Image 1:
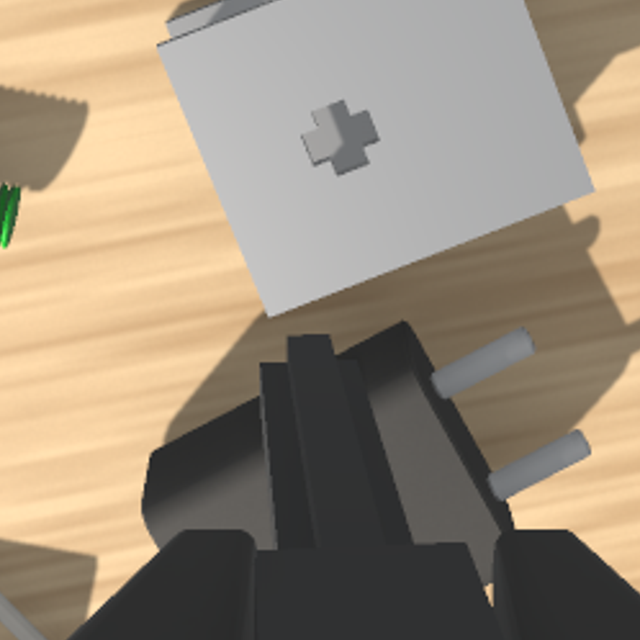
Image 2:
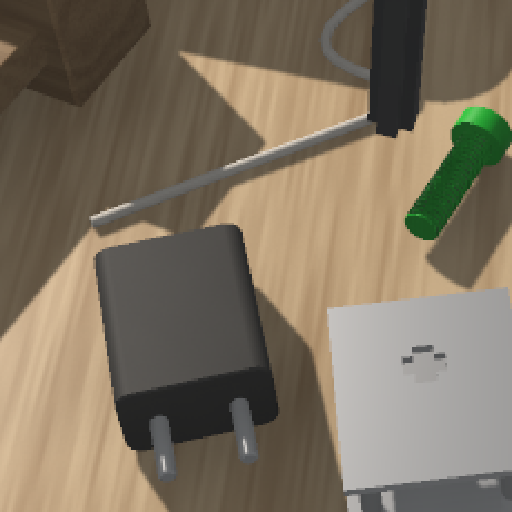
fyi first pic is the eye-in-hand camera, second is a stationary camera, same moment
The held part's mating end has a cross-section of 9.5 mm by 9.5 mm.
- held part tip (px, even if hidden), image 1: (308, 381)
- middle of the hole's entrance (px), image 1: (340, 138)
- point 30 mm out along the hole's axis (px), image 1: (348, 201)
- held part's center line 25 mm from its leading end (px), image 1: (325, 467)
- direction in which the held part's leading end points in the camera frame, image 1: [-0.08, -0.02, 1.00]
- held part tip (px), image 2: (392, 120)
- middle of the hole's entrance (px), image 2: (424, 363)
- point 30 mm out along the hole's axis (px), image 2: (416, 283)
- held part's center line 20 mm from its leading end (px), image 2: (396, 56)
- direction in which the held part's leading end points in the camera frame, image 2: [-0.07, 0.61, 0.79]
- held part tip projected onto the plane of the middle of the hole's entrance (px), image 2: (414, 341)
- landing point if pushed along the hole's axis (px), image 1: (301, 165)
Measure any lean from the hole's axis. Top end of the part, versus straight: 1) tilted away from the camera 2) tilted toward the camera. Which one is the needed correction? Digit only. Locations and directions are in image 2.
1
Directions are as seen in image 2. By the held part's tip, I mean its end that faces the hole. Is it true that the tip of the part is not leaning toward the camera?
Yes
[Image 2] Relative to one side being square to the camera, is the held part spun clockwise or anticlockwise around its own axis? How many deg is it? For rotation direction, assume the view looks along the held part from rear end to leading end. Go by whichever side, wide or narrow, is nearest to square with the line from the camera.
clockwise, 12.7 deg
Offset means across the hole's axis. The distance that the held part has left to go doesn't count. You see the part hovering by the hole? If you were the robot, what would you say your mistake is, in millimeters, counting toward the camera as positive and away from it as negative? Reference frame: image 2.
-6.7 mm
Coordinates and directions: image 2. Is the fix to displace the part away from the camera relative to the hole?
No
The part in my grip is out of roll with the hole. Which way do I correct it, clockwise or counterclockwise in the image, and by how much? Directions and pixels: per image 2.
Counterclockwise, by 21.0°.
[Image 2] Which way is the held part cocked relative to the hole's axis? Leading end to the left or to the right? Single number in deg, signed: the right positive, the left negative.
-6.0
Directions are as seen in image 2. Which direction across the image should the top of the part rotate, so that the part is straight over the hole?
Left
